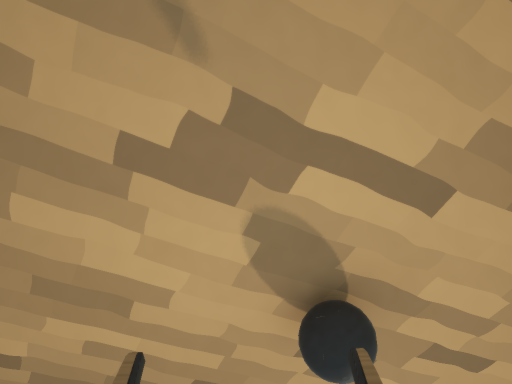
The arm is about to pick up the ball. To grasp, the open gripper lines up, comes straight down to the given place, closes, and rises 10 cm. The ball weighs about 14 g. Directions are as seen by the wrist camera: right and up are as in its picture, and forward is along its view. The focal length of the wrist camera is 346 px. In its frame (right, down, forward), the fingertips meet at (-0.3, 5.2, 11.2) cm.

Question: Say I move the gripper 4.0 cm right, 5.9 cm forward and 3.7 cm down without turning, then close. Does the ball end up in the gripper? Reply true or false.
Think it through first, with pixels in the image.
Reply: Open fingertips: (265, 373) and (397, 370)
Their height above the table: 2.0 cm
Way in: clear.
Between the pads: nothing. They close 0.3 cm to the side of it.
Answer: false
